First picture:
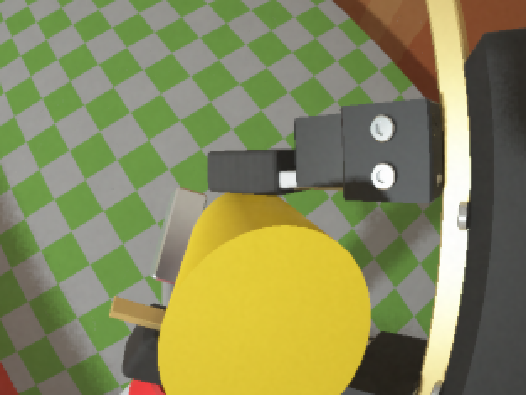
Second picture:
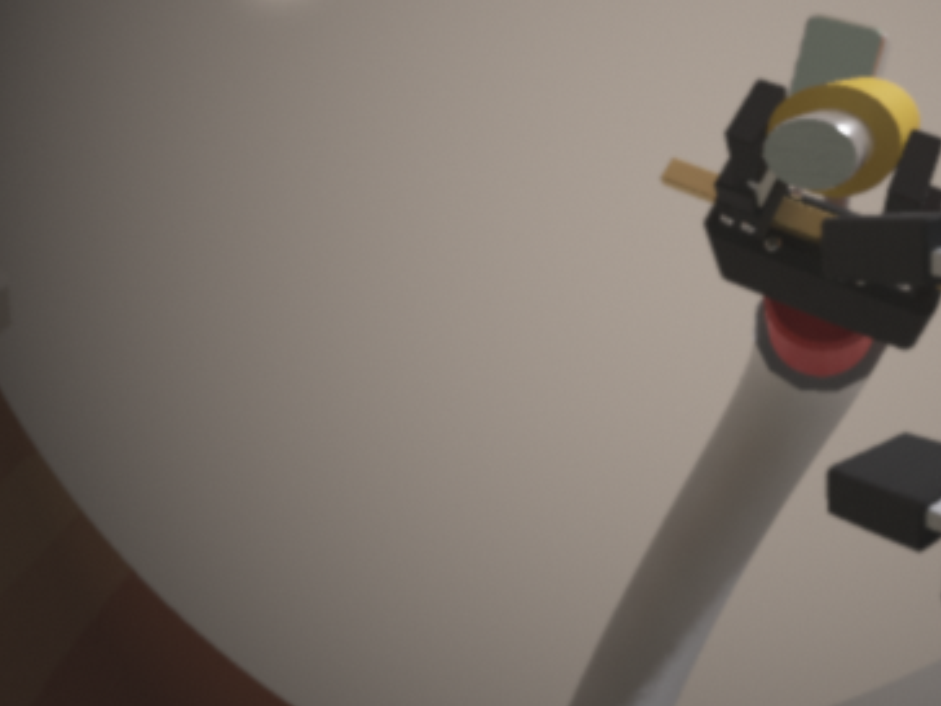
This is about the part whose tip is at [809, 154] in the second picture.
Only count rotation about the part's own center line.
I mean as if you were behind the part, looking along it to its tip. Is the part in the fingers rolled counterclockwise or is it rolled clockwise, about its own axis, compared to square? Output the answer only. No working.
clockwise
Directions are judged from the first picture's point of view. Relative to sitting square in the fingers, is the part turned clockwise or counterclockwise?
clockwise
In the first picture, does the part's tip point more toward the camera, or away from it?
away
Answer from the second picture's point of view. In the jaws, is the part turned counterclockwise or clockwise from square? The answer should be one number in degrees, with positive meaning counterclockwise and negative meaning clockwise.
15
